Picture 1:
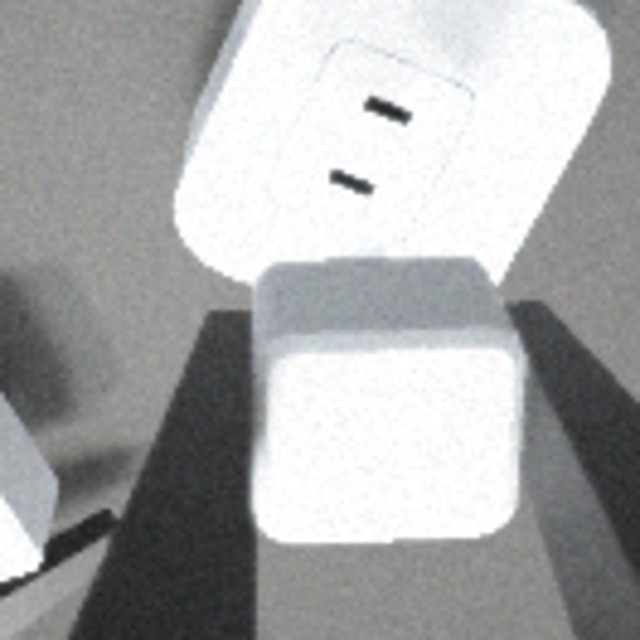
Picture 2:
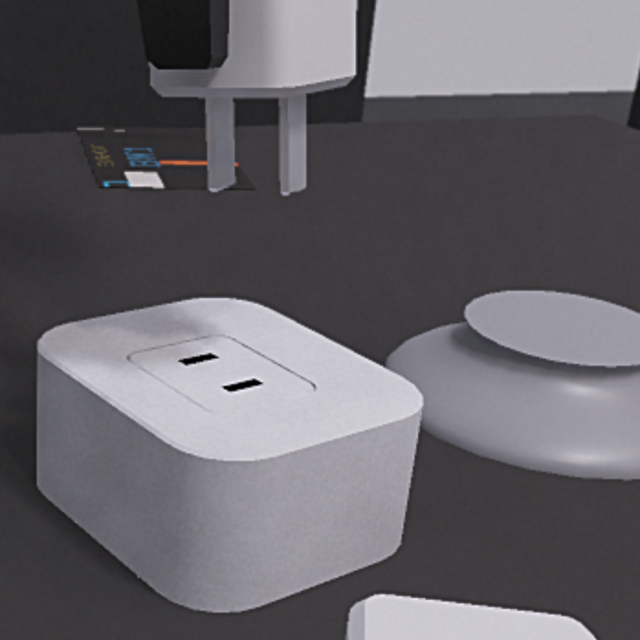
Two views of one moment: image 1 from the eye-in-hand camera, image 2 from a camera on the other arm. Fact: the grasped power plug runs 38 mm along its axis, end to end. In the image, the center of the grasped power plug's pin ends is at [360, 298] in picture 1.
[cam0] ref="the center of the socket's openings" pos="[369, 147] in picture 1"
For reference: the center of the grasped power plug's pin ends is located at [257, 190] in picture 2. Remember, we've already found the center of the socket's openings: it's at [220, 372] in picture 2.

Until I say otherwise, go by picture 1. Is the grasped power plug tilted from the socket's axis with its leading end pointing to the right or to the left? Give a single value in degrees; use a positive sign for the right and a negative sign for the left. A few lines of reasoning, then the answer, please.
Leading end at [360, 298]
30 mm back along its center line: [383, 409]
If it were straight, that would be at [366, 443]
The difference has a component of 18.0 px to the right
At about 9.44 px/mm, that's 18.0 / 9.44 = 1.9 mm
Its tail end leans asin(1.9 / 30) = 4° that way, so its leading end points to the left
Answer: -4
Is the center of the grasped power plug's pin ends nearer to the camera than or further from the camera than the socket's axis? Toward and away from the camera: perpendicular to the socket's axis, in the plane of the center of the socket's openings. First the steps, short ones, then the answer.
Picture 1: leading end at [360, 298], socket at [369, 147]
Picture 2: leading end at [257, 190], socket at [220, 372]
Let g be the gap along the axis, d the offset away from picture 1's camera, and s the offset to the right in picture 1
s ≈ -2.4 mm
In picture 1 it looks 18.9 mm out along the axis: 0.43 g + 0.9 d + 0.01 s = 18.9
In picture 2 it looks 29.1 mm out along the axis: 0.92 g - 0.16 d + 0.37 s = 29.1
Solving: g = 33.5 mm, d = 5.0 mm
Answer: further
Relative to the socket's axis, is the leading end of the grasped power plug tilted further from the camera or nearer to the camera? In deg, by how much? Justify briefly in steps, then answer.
If it were straight, the grasped power plug would be seen about 32° from end-on
It's seen about 24° from end-on
Its tail end leans 32 - 24 = 8° nearer to the camera, so its leading end points further from the camera
Answer: 8° further
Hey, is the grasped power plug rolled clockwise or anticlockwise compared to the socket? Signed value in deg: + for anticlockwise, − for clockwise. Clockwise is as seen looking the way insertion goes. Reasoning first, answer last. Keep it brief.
Across its leading end, its midline runs from [335, 298] to [385, 297]
Matched to the socket, that would run from [337, 289] to [383, 306]
So it's rolled about 24° anticlockwise
Answer: +24
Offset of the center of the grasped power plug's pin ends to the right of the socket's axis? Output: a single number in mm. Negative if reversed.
-2.4
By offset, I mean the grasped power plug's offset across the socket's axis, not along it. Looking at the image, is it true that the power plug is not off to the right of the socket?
Yes
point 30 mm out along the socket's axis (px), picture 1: [377, 249]
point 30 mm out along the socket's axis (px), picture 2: [233, 203]
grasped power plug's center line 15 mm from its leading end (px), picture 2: [255, 92]
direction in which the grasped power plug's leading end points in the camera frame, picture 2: [0.03, 0.94, 0.35]
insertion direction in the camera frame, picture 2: [-0.07, 0.89, 0.46]
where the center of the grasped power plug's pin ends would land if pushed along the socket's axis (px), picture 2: [240, 383]
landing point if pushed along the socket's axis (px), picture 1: [355, 178]
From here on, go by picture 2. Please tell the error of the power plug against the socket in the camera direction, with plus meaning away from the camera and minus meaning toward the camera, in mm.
-4.1 mm
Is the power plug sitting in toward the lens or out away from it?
in
